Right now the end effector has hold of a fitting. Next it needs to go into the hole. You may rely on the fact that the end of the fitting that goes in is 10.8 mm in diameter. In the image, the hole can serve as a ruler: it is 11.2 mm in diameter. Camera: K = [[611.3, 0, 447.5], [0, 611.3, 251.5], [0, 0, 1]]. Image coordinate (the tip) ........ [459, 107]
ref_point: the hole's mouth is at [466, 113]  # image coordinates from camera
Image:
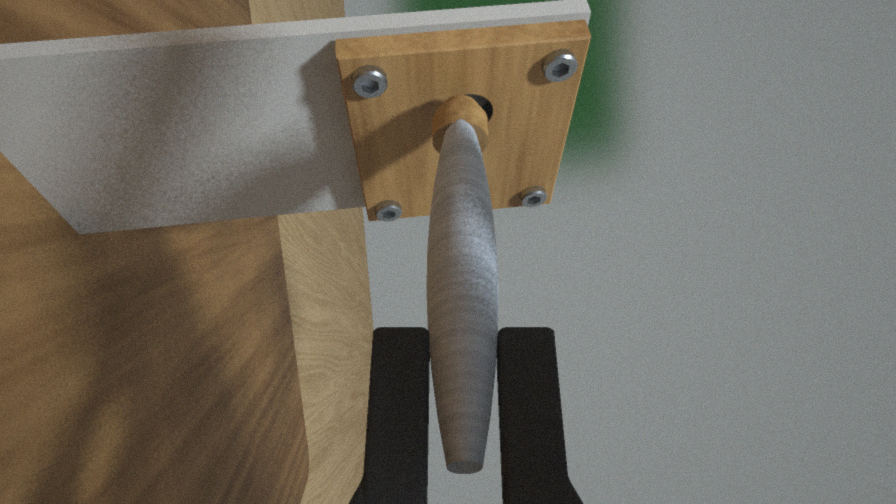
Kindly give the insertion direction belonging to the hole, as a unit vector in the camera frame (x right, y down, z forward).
[-0.12, -0.85, 0.51]
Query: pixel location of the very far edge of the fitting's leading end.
[462, 120]
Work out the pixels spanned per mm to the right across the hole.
4.8
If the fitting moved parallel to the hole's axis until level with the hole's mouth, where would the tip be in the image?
[458, 98]
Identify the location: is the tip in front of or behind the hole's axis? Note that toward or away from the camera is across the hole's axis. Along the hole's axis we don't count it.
In front
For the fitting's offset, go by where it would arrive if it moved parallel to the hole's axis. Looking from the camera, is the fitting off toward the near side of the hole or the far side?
Near side
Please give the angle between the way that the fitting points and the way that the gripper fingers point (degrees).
0°
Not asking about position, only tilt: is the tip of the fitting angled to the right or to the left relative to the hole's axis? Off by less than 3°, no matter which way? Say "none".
Right
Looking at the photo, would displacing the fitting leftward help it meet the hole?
No
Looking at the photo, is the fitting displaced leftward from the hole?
Yes
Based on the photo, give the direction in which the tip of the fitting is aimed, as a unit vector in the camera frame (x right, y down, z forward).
[0.00, -0.86, 0.51]
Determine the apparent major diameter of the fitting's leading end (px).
36 px
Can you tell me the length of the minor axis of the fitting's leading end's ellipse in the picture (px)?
25 px
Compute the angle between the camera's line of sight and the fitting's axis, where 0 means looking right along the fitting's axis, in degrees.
46°
